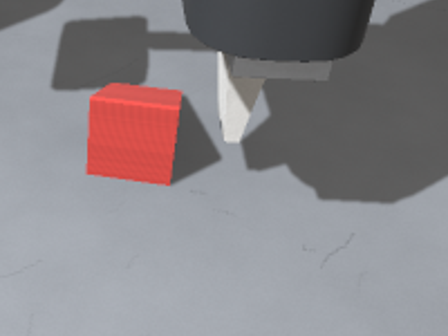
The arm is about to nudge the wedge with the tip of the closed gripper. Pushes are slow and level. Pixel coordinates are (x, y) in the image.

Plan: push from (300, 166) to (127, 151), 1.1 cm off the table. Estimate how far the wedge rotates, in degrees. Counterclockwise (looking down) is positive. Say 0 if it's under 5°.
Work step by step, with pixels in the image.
In the image, it goes mostly left.
The center of mass is at (137, 120).
The push's line passes below the center of mass.
Pushing left, below the center of mass, turns it clockwise.
Answer: -29
